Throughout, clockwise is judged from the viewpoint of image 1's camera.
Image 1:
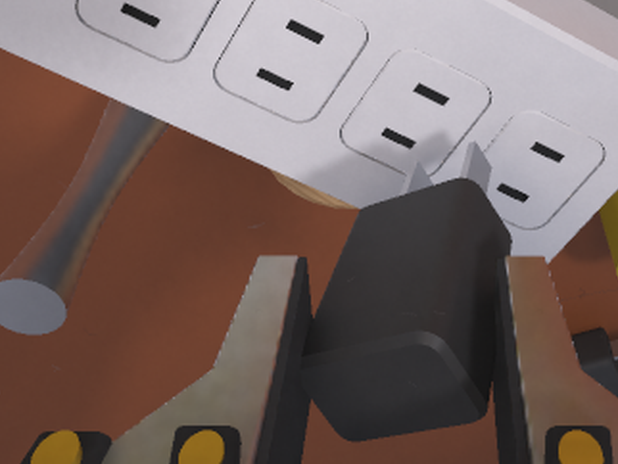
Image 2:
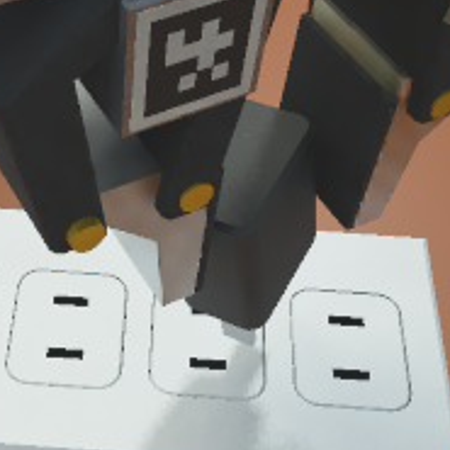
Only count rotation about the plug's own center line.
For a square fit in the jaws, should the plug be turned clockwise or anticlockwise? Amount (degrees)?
Clockwise, 31°
